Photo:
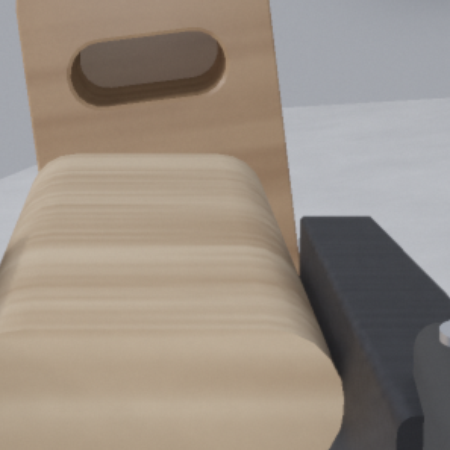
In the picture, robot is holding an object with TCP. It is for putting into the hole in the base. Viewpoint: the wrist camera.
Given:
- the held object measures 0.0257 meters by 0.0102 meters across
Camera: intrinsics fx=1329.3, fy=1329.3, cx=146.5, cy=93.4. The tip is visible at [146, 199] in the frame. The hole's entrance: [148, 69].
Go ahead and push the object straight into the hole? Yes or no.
No. Roll the object 7.3 deg counterclockwise, as seen from its back end. Shift the object 6.2 mm up in the image. Then push it straight in.
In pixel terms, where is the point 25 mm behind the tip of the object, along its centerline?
[146, 261]
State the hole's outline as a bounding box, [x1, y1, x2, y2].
[70, 31, 225, 107]
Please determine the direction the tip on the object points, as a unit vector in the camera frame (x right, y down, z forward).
[0.00, -0.14, 0.99]
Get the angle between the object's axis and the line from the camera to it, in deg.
12.8
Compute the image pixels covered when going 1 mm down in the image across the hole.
5.9
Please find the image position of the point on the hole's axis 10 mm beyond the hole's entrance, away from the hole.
[147, 75]
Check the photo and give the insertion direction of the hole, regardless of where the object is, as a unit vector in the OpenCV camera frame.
[0.00, -0.12, 0.99]
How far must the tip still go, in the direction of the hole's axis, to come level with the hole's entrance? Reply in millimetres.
Unclear when looking along the axis: roughly 65 to 89 mm. A side view would help.
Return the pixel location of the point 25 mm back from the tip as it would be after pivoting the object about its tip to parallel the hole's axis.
[145, 254]
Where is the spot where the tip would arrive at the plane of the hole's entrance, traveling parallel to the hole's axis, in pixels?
[148, 105]
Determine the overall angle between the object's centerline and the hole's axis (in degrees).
1.5
